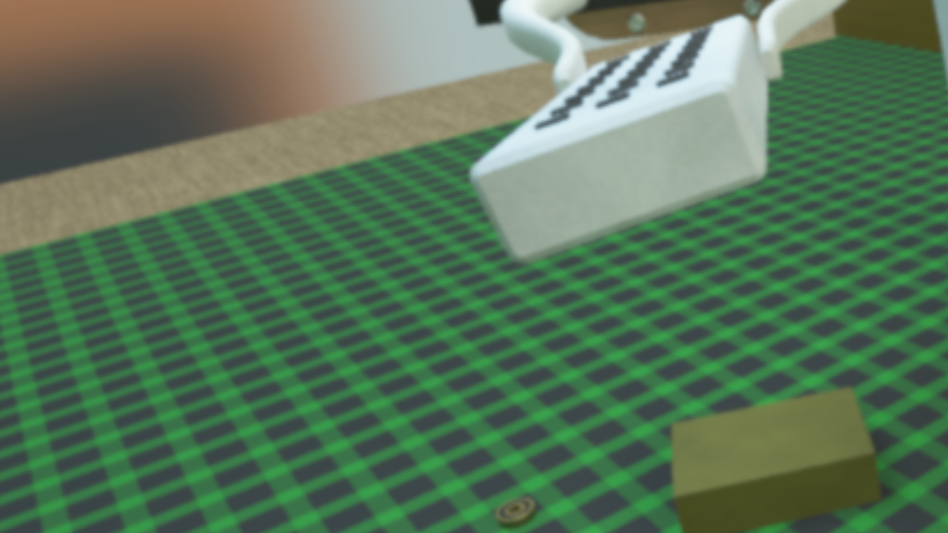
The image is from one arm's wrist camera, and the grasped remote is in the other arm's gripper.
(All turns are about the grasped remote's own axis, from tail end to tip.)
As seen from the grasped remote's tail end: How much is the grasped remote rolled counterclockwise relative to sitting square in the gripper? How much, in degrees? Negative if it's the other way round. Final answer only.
-11
